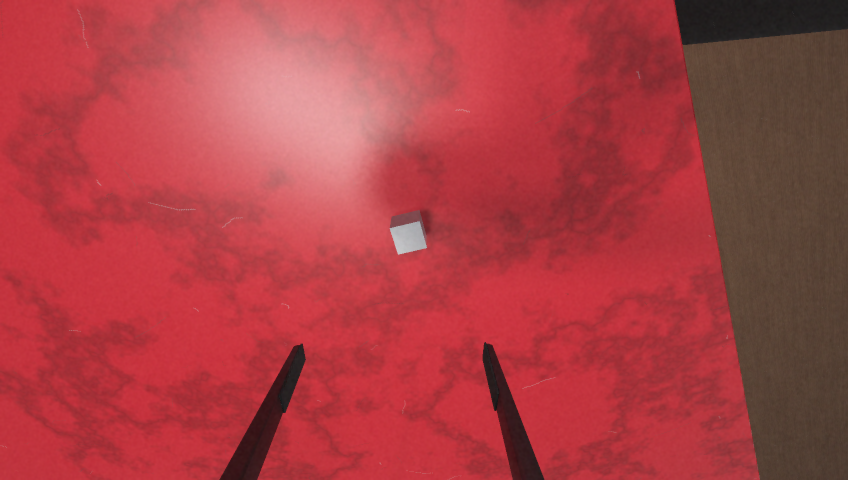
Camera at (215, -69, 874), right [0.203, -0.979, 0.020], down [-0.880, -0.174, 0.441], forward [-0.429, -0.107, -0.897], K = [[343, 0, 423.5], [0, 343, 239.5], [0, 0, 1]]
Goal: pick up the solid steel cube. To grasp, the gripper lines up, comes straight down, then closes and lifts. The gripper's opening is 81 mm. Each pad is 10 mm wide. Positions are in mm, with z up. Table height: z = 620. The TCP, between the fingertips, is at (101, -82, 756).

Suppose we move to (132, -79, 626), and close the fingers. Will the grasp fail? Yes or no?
Yes

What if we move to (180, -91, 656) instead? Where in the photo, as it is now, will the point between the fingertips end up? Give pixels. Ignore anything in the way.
(439, 141)

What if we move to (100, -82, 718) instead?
(397, 302)
